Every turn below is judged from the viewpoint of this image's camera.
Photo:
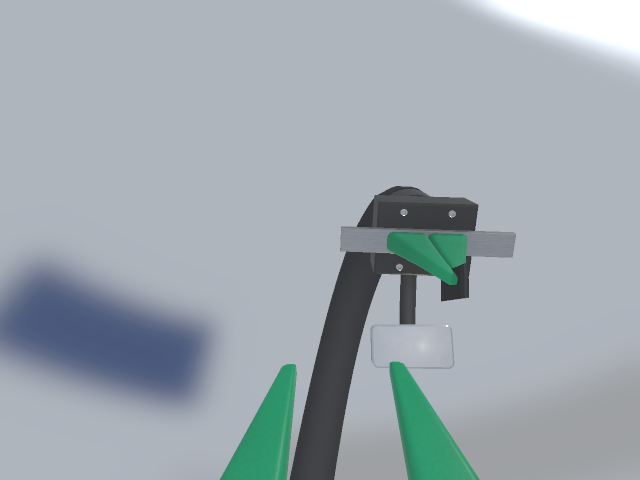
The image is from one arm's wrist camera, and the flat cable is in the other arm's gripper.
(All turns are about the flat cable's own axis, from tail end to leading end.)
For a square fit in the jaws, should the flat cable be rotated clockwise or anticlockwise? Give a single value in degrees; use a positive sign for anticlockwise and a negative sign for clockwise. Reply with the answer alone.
1.0
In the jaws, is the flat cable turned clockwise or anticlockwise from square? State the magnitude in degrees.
clockwise, 1.0 degrees
